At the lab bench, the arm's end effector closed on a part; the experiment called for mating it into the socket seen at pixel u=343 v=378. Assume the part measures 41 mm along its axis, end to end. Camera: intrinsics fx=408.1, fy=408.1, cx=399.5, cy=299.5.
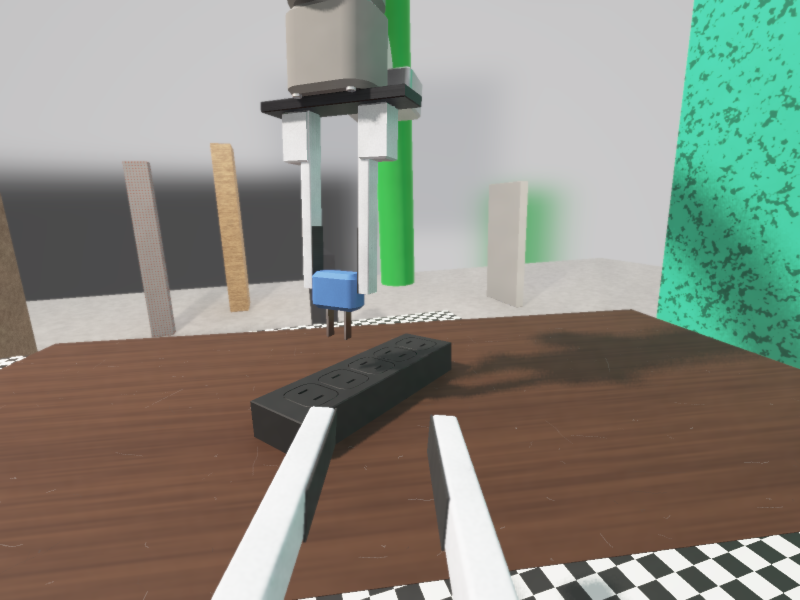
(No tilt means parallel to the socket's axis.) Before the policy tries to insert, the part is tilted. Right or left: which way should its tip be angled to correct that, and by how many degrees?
Right, 3 degrees

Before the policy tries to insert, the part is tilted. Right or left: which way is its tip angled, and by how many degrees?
Left, 3 degrees

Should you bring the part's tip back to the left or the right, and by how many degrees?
The right, 3°

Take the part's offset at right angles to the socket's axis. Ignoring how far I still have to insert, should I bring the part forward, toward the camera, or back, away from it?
I should bring it forward.

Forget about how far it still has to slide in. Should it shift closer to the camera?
Yes

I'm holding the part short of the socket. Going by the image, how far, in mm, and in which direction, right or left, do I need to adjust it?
1 mm, right
